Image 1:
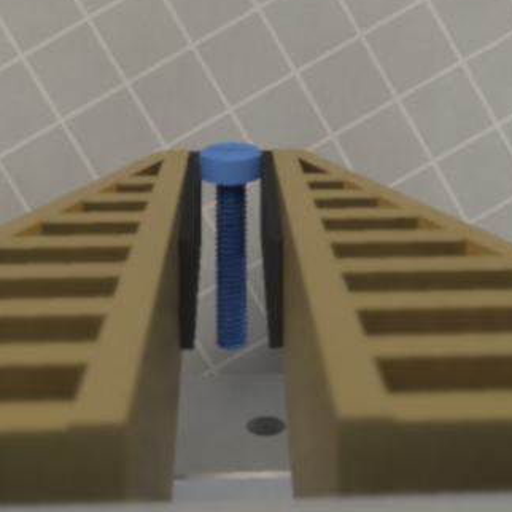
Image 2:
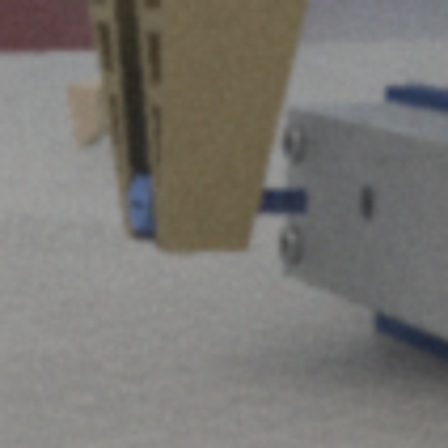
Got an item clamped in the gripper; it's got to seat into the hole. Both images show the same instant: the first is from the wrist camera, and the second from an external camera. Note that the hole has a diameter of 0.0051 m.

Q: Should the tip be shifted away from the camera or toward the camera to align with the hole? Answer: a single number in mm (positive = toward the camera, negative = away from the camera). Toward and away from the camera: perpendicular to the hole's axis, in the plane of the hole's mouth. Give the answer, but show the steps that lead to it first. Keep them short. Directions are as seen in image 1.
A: Image 1: tip at (231, 343), hole at (266, 425)
Image 2: tip at (304, 200), hole at (367, 202)
Let g be the gap along the axis, d the offset away from image 1's camera, and s the offset to the right in image 1
s ≈ -4.3 mm
In image 1 it looks 9.6 mm out along the axis: 0.89 g + 0.46 d + 0.01 s = 9.6
In image 2 it looks -0.5 mm across the axis (down is positive): 0.99 d - 0.15 s = -0.5
Solving: g = 11.4 mm, d = -1.2 mm
Answer: -1.2
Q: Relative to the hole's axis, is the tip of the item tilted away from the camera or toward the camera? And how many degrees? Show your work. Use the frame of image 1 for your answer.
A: If it were straight, the item would be seen about 66° from end-on
It's seen about 66° from end-on
Its back end leans 66 - 66 = 0°
Answer: 0 deg
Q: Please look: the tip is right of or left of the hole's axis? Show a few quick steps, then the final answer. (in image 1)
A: Tip at (231, 343), hole at (266, 425)
Gap along the axis ≈ 11.4 mm
Pushed straight in, it lands at (232, 431)
Its miss has a component of 33.8 px left
Scale that way ≈ 7.91 px/mm
Offset = 33.8 / 7.91 = 4.3 mm
Answer: Left
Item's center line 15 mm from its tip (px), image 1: (231, 227)
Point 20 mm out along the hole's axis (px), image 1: (265, 273)
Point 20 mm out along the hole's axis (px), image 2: (235, 206)
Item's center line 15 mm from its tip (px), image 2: (203, 203)
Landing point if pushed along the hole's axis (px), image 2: (380, 198)
